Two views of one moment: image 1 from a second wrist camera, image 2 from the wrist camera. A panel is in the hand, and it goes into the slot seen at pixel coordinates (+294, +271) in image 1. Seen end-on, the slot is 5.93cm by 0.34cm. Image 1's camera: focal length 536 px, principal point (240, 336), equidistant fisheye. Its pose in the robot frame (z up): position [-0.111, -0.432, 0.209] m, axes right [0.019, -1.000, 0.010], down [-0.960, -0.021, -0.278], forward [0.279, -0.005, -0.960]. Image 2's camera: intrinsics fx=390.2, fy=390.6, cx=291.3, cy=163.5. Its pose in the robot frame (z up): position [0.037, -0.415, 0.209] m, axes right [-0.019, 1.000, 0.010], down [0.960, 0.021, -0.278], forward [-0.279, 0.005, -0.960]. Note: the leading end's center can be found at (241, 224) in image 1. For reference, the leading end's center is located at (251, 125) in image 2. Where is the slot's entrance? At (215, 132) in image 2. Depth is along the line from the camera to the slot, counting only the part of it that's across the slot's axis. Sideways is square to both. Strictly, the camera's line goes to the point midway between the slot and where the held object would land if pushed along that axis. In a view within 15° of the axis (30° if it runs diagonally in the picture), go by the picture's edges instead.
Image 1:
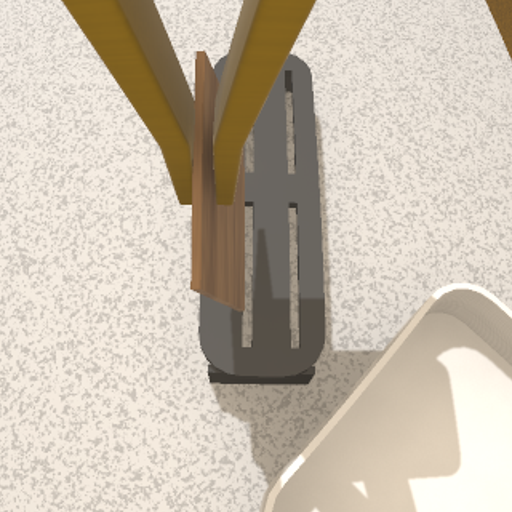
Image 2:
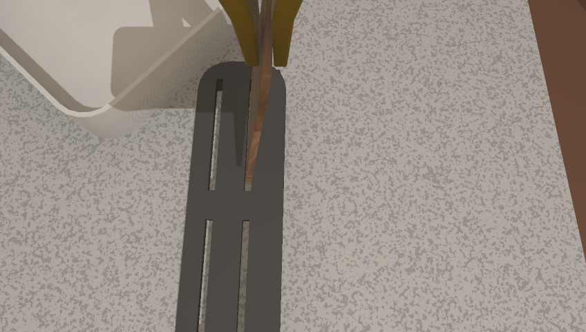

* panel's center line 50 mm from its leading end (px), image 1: (209, 177)
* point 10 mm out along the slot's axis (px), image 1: (297, 260)
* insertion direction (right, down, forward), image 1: [-0.01, 0.28, 0.96]
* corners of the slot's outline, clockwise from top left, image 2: (216, 78), (223, 79), (214, 190), (207, 190)
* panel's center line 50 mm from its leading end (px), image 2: (265, 35)
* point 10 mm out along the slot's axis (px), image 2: (211, 124)
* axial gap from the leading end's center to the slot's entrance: 2.5 cm
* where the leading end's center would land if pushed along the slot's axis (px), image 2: (255, 144)
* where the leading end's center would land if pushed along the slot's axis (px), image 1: (240, 255)
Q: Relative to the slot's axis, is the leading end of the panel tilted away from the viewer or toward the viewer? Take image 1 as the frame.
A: away
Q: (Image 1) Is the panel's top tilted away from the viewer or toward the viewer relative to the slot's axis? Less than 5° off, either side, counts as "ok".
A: toward
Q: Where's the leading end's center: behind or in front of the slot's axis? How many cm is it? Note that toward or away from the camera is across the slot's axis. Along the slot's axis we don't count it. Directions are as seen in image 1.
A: behind, 0.3 cm
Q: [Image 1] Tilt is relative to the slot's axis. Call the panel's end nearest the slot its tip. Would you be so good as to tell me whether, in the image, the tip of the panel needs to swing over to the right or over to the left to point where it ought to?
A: It needs to swing 7° over to the left.
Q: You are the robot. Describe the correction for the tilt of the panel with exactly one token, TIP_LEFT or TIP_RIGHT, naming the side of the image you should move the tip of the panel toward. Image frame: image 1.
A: TIP_LEFT
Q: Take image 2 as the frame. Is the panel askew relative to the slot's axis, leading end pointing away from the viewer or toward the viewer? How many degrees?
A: toward, 10°
